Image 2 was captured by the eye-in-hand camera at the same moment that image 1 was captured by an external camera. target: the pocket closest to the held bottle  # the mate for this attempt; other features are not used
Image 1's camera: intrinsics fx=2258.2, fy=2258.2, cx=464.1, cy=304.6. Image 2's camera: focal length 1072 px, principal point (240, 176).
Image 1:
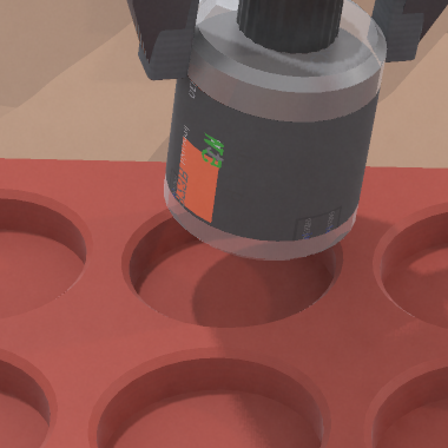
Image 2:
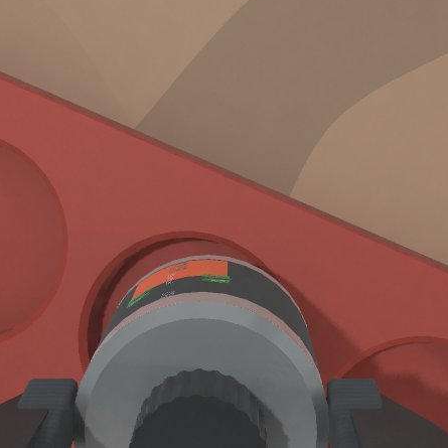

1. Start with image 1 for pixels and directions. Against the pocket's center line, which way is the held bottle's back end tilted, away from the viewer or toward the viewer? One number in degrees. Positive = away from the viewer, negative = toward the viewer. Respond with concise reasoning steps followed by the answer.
Leading end at (259, 207)
30 mm back along its center line: (279, 78)
If it were straight, that would be at (254, 75)
The difference has a component of 1.6 px toward the viewer
At about 2.92 px/mm, that's 1.6 / 2.92 = 0.5 mm
Its back end leans asin(0.5 / 30) = 1° that way, so its leading end points away from the viewer
Final answer: -1

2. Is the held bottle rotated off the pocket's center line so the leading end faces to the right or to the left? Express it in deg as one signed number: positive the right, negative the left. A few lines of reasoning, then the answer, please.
Leading end at (259, 207)
30 mm back along its center line: (279, 78)
If it were straight, that would be at (254, 75)
The difference has a component of 24.5 px to the right
At about 5.41 px/mm, that's 24.5 / 5.41 = 4.5 mm
Its back end leans asin(4.5 / 30) = 9° that way, so its leading end points to the left
Final answer: -9

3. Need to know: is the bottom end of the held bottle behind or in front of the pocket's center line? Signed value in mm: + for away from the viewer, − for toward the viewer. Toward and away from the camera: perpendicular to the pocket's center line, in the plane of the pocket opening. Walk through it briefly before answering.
Image 1: leading end at (259, 207), pocket at (232, 258)
Image 2: leading end at (208, 354), pocket at (187, 342)
Let g be the gap along the axis, d the offset away from image 1's camera, and s the offset to the right in image 1
s ≈ 5.6 mm
In image 1 it looks 9.7 mm out along the axis: 0.8 g + 0.6 d = 9.7
In image 2 it looks -1.2 mm out along the axis: 0.27 g - 0.87 d - 0.42 s = -1.2
Solving: g = 10.6 mm, d = 2.0 mm
Final answer: 2.0

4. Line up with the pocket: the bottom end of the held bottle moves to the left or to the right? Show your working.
Leading end at (259, 207), pocket at (232, 258)
Gap along the axis ≈ 10.7 mm
Pushed straight in, it lands at (261, 251)
Its miss has a component of 28.8 px to the right
Scale that way ≈ 5.12 px/mm
Offset = 28.8 / 5.12 = 5.6 mm
Final answer: left

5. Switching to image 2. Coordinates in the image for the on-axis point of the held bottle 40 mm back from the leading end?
(201, 428)

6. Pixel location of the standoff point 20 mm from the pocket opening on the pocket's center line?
(165, 365)

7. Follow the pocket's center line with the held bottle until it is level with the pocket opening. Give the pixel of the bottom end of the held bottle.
(217, 342)

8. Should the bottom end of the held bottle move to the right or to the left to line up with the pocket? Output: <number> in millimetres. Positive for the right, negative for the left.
-5.9

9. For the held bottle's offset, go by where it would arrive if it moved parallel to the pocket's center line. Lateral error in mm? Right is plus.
5.9 mm
